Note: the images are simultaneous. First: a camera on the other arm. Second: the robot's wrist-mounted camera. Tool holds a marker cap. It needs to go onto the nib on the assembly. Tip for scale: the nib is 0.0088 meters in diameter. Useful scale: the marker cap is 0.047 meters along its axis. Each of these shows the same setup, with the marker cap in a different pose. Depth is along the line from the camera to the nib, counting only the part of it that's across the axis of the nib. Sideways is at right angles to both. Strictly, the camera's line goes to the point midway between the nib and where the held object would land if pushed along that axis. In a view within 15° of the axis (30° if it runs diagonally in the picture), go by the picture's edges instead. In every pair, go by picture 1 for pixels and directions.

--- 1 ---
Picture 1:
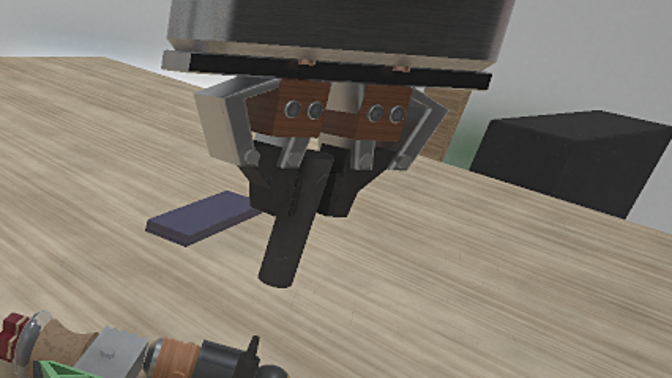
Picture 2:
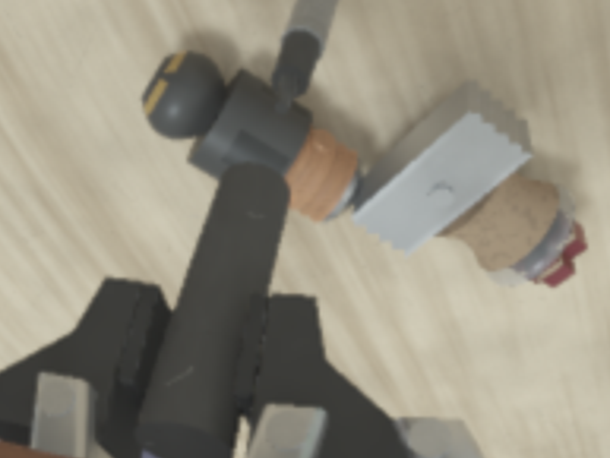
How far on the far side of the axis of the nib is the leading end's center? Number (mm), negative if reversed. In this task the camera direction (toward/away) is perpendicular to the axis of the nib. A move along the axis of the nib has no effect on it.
0.0
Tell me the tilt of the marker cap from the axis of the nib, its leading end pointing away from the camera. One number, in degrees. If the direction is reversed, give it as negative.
0.0
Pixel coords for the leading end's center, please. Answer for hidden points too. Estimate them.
(274, 281)

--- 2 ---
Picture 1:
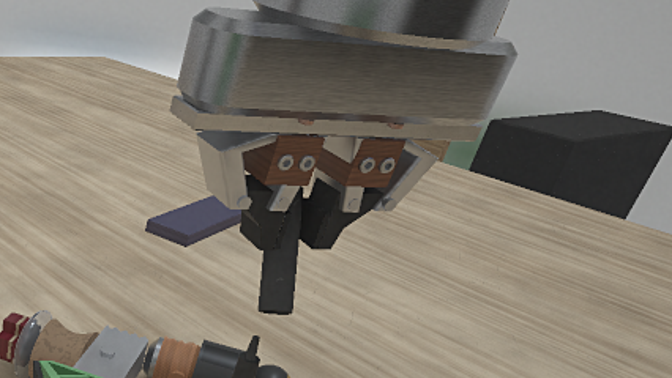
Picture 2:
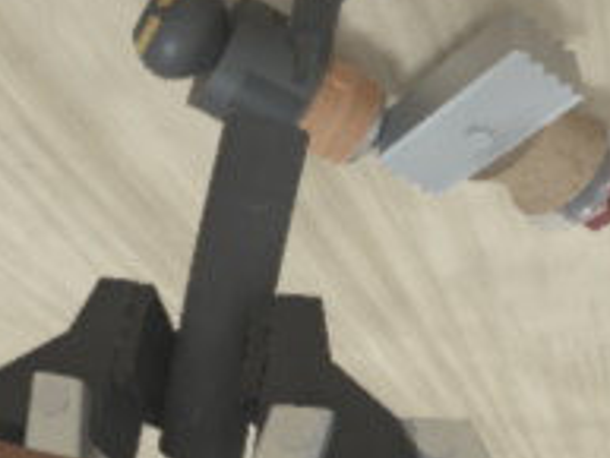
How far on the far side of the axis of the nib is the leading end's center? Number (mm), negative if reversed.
-0.8
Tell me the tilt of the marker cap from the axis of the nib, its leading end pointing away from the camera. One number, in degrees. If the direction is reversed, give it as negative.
-32.1
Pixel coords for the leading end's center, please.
(274, 312)

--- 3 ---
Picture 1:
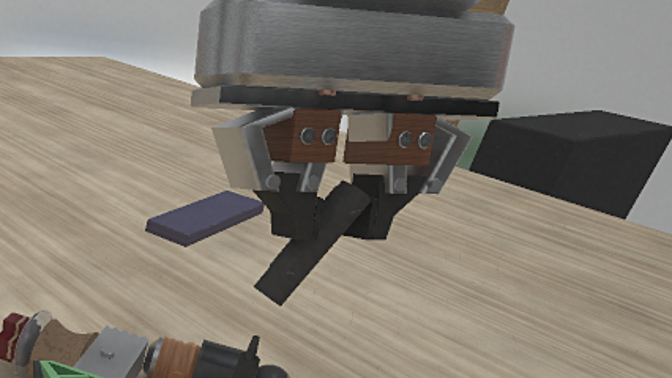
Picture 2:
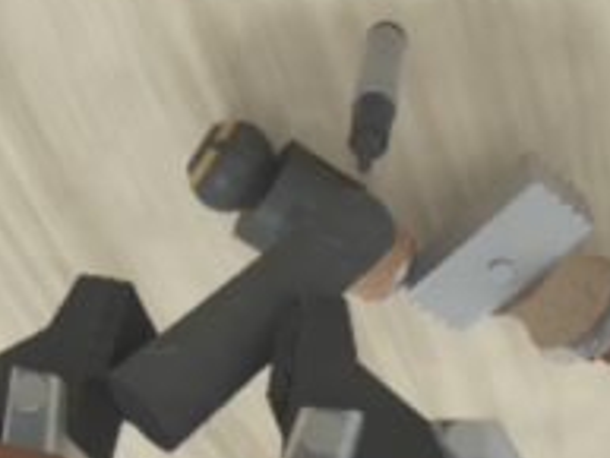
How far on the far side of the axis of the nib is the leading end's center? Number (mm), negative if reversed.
-1.7
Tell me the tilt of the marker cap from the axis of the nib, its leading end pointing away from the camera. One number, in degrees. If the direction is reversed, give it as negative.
-23.4
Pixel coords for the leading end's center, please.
(266, 296)

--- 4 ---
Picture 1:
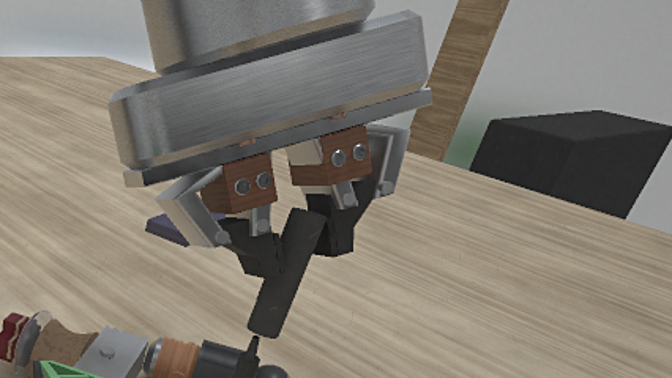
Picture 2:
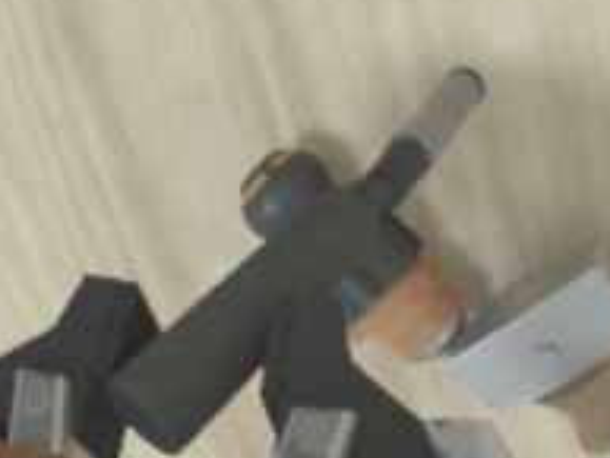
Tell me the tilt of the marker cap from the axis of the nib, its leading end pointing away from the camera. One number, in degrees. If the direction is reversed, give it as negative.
-10.3
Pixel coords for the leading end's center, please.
(262, 331)
